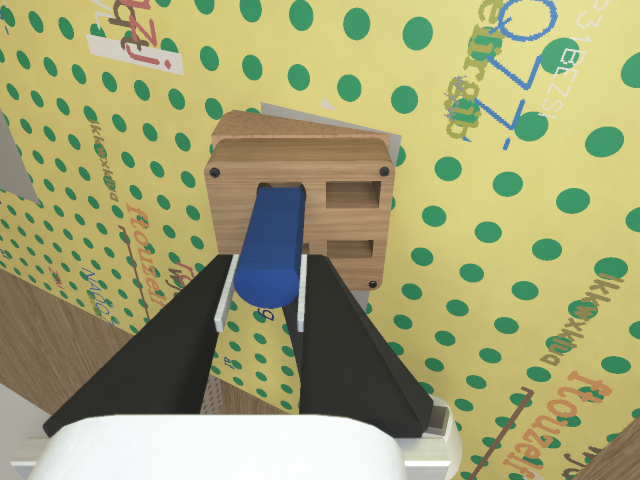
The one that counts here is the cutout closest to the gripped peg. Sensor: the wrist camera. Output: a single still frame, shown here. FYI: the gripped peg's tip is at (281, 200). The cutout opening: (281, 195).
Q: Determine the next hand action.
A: It's lined up and straight, so slide it straight in.
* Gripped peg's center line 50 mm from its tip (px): (270, 262)
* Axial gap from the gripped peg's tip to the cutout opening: 5.5 mm
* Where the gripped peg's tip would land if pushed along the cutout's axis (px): (281, 194)
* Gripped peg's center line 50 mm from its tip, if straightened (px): (272, 264)
